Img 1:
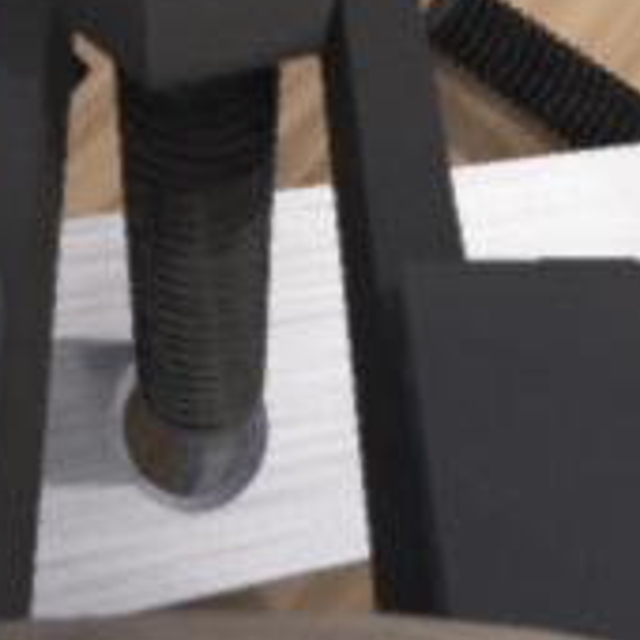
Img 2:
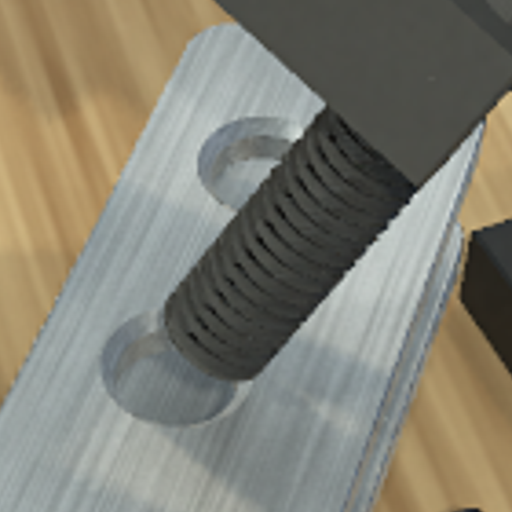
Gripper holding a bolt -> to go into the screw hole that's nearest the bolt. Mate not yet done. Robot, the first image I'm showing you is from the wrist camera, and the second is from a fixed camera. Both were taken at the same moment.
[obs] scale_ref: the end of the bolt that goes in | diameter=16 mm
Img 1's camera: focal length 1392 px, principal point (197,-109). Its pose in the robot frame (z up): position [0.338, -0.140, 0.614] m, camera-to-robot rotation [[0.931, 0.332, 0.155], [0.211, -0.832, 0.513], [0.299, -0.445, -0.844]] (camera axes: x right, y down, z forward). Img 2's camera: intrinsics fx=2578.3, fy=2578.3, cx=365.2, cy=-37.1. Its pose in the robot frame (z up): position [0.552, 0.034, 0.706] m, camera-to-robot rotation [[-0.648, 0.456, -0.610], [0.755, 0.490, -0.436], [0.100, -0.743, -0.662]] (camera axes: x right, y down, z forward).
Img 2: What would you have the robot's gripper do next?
Tilt the bolt's rear end 27° to the left and 6° toward the viewer, pivoting on its leading end. Move the bolt 4.2 mm to the left and 0.8 mm away from the viewer. Then slide it straight in.

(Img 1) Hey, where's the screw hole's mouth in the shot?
(191,423)

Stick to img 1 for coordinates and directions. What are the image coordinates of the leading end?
(200,378)

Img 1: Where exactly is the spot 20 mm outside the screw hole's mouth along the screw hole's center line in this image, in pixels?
(244,401)

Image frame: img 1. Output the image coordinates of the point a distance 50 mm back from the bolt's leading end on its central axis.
(197,103)

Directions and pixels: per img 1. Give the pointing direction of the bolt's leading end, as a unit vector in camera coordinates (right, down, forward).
[0.01, 0.76, 0.65]

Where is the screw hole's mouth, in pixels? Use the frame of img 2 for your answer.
(178,366)

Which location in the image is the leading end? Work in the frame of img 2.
(213,336)

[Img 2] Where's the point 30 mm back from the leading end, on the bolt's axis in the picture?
(337,189)

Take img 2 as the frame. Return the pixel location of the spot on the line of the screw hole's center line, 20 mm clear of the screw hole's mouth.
(186,265)

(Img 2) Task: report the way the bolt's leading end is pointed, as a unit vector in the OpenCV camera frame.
[-0.54, 0.68, 0.49]

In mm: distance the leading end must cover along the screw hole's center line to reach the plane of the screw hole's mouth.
7.7 mm

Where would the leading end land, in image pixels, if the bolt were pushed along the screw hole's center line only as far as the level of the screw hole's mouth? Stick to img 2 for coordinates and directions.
(209,374)

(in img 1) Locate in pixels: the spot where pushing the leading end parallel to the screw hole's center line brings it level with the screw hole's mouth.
(182,387)
